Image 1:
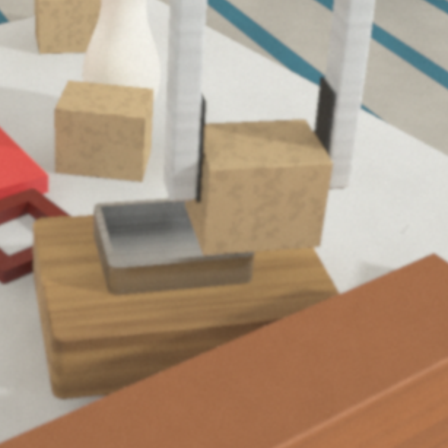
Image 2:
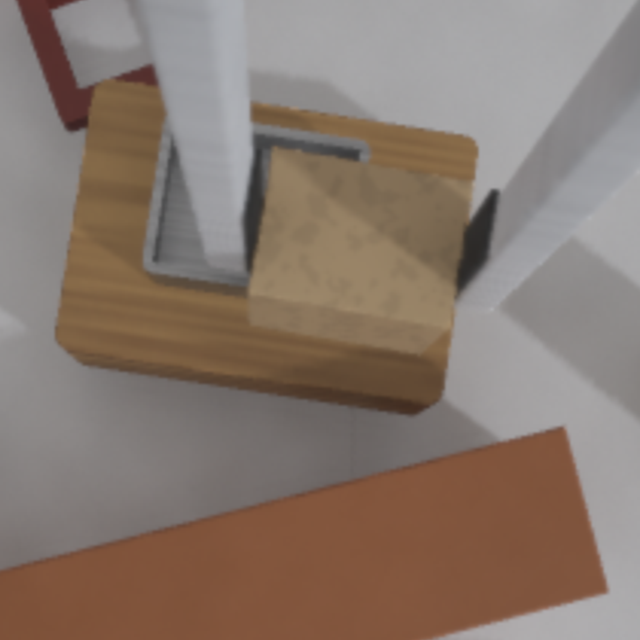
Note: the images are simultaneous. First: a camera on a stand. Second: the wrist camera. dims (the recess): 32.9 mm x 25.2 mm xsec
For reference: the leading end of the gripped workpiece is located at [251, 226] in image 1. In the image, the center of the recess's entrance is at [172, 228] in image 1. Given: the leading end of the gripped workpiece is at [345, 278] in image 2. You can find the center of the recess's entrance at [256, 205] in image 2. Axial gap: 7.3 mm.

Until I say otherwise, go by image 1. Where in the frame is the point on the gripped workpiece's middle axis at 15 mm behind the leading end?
[256, 174]
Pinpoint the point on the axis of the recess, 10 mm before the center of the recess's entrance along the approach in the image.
[174, 195]
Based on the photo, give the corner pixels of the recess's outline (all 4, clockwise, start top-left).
[100, 206], [222, 197], [248, 252], [115, 263]
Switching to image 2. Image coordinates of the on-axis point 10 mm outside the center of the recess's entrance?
[256, 184]
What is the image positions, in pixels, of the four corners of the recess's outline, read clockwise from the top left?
[174, 120], [360, 149], [339, 291], [152, 262]
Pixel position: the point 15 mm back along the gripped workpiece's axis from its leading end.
[354, 253]
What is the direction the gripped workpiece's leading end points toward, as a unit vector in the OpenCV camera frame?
[-0.02, 0.01, 1.00]
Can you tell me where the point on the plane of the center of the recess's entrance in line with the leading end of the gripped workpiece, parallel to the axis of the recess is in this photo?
[340, 289]
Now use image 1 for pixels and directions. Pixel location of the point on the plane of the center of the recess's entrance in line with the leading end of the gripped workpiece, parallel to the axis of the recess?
[248, 251]
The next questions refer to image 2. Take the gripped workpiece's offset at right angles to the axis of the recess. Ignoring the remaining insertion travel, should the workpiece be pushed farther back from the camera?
Yes.
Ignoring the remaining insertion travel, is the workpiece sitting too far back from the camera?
No.
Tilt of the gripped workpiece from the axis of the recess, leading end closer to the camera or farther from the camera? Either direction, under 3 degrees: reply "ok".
ok
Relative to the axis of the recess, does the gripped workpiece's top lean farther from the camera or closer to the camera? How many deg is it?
1 degree closer
